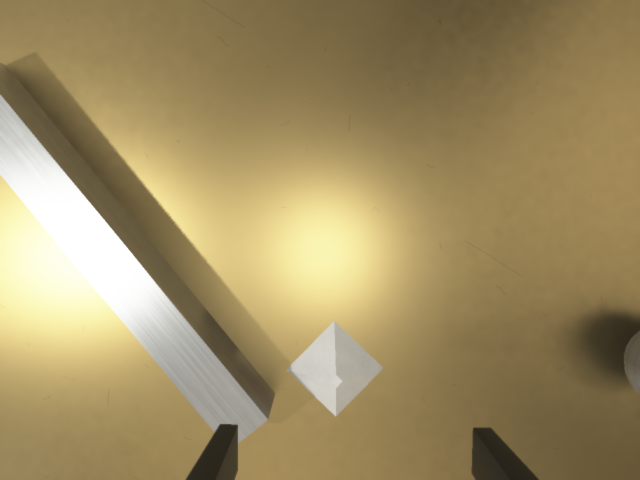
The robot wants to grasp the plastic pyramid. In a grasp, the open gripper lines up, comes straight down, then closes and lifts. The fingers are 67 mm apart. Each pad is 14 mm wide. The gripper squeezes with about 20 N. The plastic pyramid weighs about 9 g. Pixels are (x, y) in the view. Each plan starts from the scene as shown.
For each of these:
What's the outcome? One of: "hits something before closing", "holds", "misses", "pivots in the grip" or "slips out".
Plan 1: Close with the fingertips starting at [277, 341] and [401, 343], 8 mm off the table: slips out
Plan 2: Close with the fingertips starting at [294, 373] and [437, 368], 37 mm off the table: misses
